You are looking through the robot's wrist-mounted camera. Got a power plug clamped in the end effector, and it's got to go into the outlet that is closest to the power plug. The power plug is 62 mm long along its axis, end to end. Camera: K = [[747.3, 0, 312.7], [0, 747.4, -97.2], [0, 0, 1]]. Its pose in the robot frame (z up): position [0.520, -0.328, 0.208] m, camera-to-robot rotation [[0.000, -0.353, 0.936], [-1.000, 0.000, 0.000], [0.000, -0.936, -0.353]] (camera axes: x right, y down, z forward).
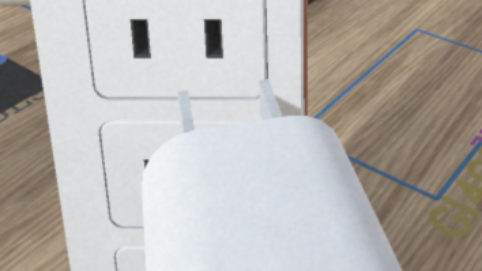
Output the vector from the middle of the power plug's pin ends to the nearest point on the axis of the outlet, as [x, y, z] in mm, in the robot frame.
[0.0, 9.6, 3.1]

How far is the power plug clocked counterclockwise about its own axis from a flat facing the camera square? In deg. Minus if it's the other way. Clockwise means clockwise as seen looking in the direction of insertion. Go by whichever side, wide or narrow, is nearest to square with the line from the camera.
-10

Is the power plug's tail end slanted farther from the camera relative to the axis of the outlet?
No

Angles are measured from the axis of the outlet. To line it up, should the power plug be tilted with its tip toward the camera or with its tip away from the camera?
Tilt it 7° with its tip toward the camera.

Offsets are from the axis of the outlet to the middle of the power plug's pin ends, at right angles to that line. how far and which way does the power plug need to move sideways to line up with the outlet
10.1 mm left

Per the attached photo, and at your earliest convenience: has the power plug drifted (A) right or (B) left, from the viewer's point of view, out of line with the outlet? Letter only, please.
A

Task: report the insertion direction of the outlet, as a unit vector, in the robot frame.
[1.00, 0.00, 0.00]

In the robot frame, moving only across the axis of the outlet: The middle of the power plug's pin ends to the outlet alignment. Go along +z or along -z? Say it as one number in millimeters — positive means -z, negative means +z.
-3.1

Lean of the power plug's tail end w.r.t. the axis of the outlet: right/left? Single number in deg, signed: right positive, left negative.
13

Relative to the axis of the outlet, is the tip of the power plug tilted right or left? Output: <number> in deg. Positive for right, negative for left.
-13

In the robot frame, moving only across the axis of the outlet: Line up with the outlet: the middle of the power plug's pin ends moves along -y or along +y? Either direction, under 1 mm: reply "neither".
+y

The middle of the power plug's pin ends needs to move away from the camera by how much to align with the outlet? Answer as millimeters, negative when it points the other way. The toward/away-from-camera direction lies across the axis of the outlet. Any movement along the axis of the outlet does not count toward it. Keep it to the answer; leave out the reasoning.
-0.5

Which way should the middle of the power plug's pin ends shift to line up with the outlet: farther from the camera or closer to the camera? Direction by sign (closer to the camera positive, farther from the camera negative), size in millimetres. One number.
0.5

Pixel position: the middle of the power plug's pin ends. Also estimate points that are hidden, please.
(224, 101)

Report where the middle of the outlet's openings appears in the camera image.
(177, 39)

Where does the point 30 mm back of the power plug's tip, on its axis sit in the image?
(257, 233)

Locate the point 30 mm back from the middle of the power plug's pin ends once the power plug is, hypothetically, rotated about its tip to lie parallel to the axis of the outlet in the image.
(196, 250)

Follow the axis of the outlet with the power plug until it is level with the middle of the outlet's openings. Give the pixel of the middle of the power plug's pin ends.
(233, 54)

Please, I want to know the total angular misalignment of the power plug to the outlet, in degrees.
15°
